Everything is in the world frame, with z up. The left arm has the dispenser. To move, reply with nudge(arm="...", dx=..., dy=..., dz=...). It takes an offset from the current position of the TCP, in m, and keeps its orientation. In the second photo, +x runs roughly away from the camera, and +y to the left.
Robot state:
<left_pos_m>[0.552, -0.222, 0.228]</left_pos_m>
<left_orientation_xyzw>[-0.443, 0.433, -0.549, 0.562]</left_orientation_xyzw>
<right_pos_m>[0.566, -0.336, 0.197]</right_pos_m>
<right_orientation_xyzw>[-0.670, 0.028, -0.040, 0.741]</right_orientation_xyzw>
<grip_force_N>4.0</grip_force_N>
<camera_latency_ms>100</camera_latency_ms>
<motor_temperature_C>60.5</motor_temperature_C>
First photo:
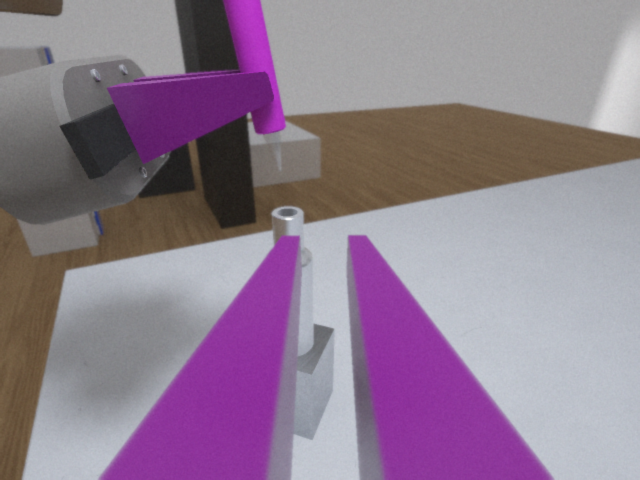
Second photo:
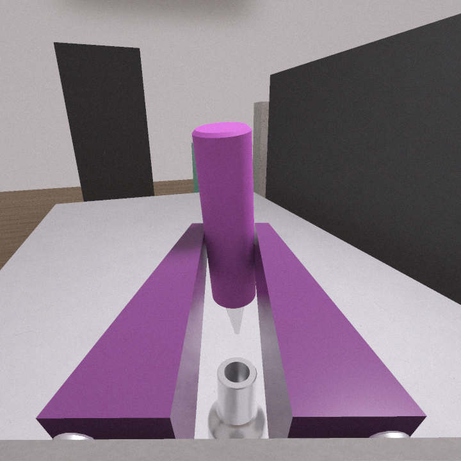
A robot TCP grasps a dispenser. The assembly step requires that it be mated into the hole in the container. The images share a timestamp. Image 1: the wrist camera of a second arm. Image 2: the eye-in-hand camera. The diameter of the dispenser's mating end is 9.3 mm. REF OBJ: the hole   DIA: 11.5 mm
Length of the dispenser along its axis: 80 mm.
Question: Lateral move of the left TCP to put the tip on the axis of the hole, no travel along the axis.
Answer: nudge(arm="left", dx=0.003, dy=0.000, dz=0.000)
